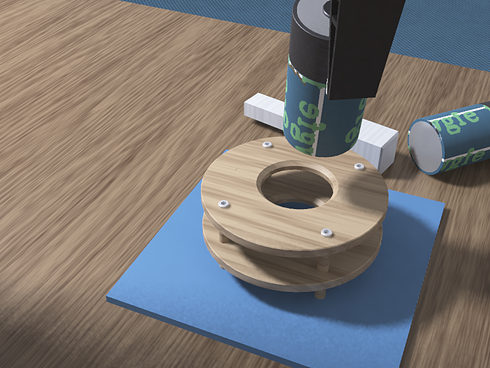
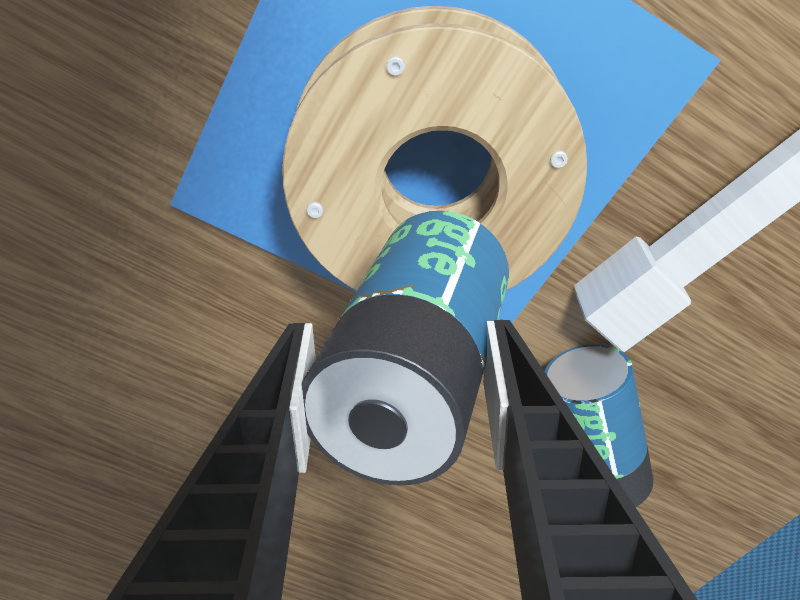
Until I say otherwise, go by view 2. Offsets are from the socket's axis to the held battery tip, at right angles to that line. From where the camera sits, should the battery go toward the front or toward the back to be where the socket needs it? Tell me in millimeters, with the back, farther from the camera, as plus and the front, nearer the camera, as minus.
-8.7 mm
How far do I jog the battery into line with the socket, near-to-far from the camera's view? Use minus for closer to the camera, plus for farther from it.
-8.7 mm
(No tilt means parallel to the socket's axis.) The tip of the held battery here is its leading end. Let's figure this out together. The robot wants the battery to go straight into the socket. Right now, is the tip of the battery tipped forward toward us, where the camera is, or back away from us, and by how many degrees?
Back away from us, 3 degrees.
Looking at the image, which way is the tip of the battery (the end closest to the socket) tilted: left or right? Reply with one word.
right
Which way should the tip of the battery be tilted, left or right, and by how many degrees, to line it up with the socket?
Left, 15 degrees
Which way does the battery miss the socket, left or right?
left
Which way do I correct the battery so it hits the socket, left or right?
right
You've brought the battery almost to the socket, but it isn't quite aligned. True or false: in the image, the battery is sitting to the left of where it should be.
True
